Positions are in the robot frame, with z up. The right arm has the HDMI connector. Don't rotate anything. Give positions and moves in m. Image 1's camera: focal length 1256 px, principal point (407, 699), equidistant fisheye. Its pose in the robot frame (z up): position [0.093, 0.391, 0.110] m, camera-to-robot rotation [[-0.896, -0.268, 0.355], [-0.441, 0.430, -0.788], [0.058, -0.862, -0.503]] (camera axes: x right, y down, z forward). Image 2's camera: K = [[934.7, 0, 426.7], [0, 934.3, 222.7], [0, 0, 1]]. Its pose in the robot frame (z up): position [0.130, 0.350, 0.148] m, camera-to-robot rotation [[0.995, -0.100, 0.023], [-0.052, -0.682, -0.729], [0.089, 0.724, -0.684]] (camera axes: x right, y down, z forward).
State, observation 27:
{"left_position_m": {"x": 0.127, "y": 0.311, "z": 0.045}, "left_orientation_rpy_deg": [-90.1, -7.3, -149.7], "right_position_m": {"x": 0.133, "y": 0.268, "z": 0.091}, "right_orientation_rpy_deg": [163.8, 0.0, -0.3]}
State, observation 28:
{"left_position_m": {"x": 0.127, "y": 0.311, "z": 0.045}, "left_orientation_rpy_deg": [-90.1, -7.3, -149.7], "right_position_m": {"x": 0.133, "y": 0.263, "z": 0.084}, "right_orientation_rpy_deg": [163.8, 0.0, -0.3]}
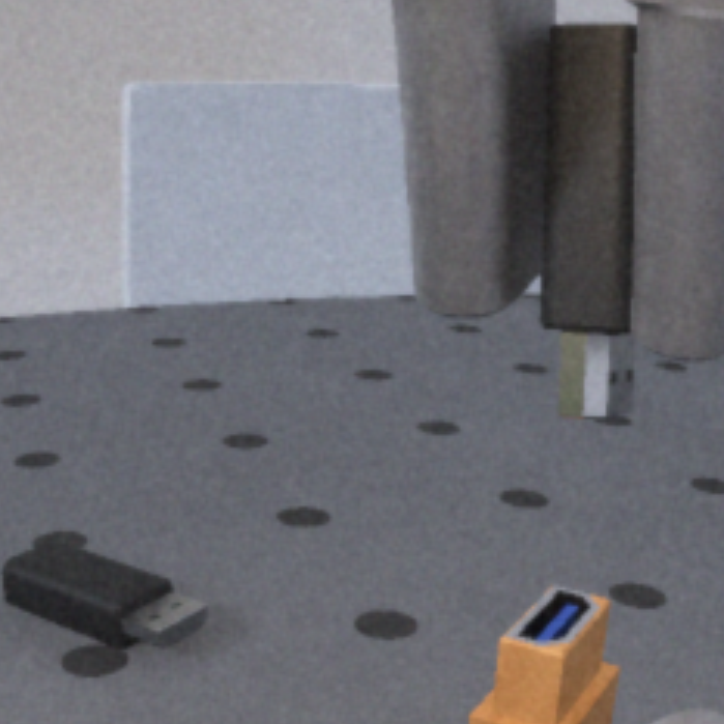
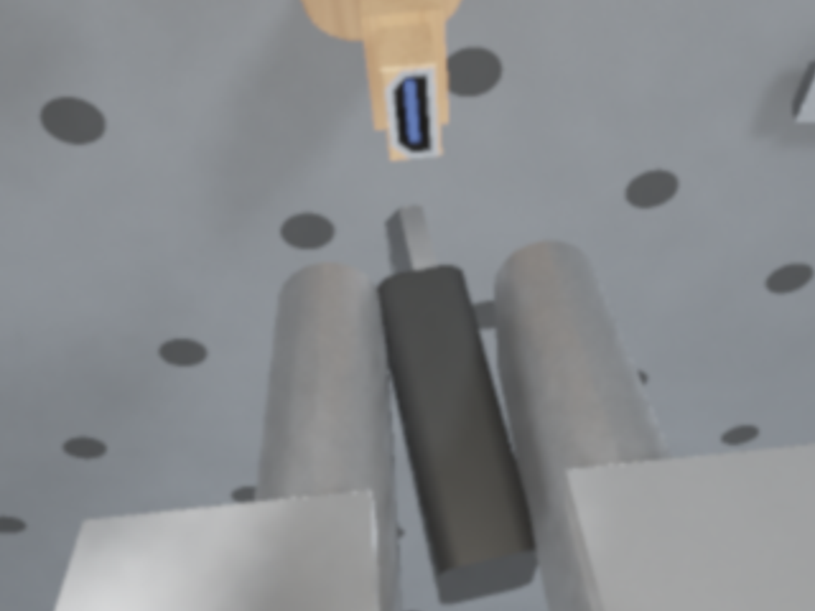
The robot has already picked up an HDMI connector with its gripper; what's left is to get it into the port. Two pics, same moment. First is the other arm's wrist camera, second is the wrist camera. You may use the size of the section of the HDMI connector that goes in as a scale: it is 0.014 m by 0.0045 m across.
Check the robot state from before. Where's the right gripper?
{"x": 0.133, "y": 0.263, "z": 0.084}
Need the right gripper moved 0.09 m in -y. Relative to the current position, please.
{"x": 0.000, "y": -0.090, "z": 0.000}
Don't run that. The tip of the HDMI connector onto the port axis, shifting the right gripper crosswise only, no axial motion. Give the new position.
{"x": 0.136, "y": 0.260, "z": 0.084}
